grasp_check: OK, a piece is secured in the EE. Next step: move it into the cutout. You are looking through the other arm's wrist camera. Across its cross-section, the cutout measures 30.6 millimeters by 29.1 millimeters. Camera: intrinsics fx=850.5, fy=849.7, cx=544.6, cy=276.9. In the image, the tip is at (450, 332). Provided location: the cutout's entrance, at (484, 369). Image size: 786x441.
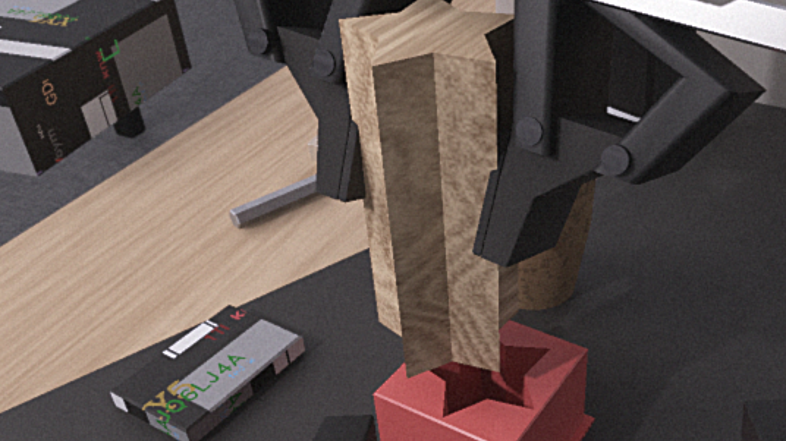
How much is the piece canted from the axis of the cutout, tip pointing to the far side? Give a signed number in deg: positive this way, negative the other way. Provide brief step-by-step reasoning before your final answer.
Tip at (450, 332)
50 mm back along its center line: (437, 125)
If it were straight, that would be at (435, 121)
The difference has a component of 4.6 px to the near side
At about 2.65 px/mm, that's 4.6 / 2.65 = 1.7 mm
Its upper end leans asin(1.7 / 50) = 2° that way, so its tip points to the far side
Final answer: 2
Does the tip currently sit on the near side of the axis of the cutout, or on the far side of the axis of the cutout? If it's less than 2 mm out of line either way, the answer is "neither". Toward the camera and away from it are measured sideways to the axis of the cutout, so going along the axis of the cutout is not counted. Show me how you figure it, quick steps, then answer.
Tip at (450, 332), cutout at (484, 369)
Gap along the axis ≈ 8.0 mm
Pushed straight in, it lands at (452, 359)
Its miss has a component of 12.4 px to the far side
Scale that way ≈ 3.17 px/mm
Offset = 12.4 / 3.17 = 3.9 mm
Final answer: far side
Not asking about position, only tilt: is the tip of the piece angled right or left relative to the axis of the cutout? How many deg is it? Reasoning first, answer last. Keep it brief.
Tip at (450, 332)
50 mm back along its center line: (437, 125)
If it were straight, that would be at (435, 121)
The difference has a component of 2.4 px right
At about 5.69 px/mm, that's 2.4 / 5.69 = 0.4 mm
Its upper end leans asin(0.4 / 50) = 0° that way
Final answer: 0°
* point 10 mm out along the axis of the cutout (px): (482, 335)
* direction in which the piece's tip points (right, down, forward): [-0.03, 0.77, 0.64]
